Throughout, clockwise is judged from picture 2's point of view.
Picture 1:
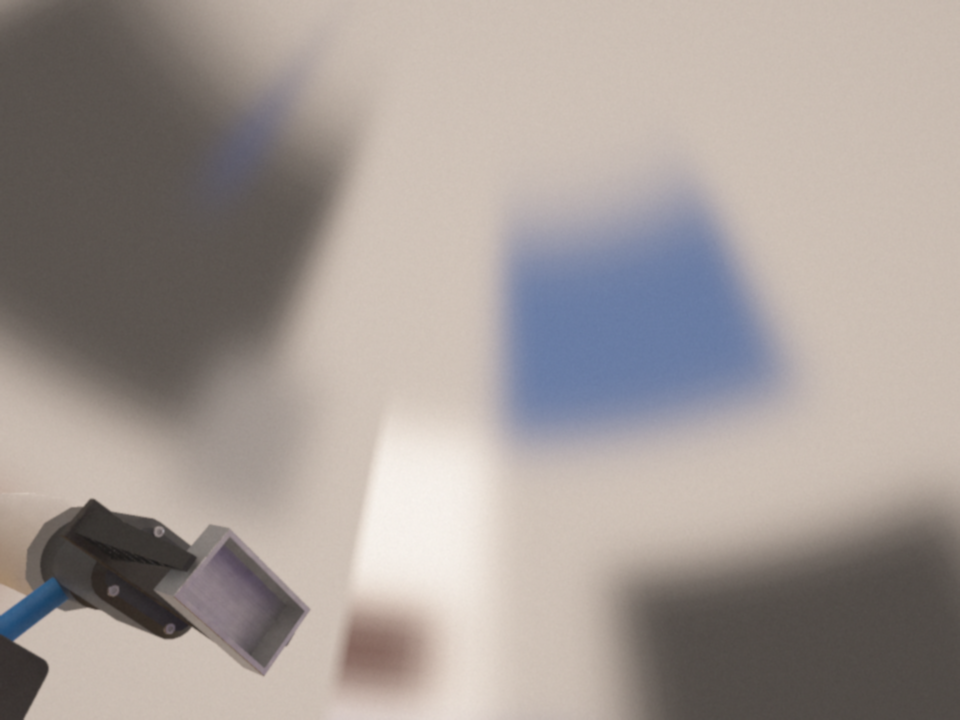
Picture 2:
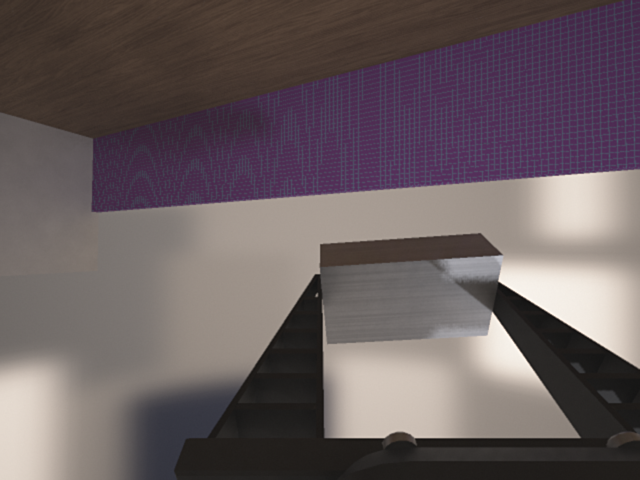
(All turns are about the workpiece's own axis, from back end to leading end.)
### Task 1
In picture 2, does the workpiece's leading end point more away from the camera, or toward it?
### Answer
away

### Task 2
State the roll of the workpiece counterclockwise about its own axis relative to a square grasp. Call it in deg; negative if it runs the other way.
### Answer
5
